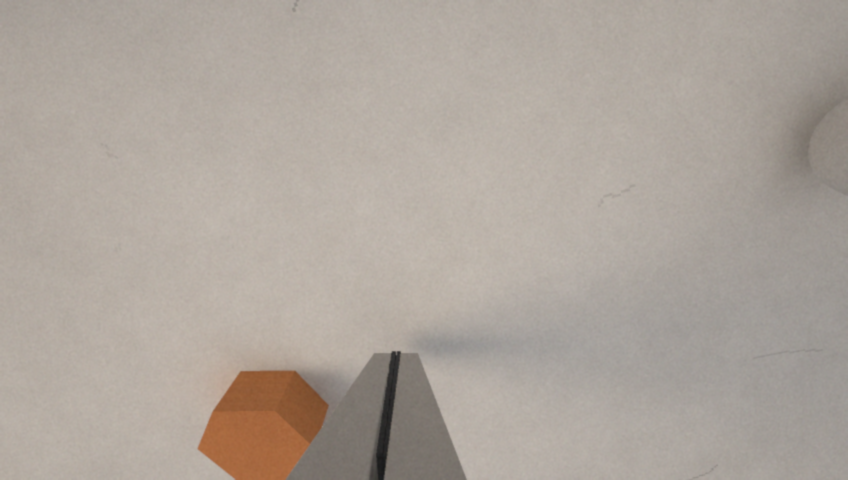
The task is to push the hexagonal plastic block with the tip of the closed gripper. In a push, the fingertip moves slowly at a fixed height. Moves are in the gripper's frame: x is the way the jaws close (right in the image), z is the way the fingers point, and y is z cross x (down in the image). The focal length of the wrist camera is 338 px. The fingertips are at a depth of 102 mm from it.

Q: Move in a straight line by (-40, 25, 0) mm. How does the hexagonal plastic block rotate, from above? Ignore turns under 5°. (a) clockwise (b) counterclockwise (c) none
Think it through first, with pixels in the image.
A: The push goes from (397, 363) to (278, 420).
In the image, it goes mostly left.
The center of mass is at (267, 425).
The push's line passes through the center of mass.
Pushing left, through the center of mass, slides it with almost no turn.
Answer: c
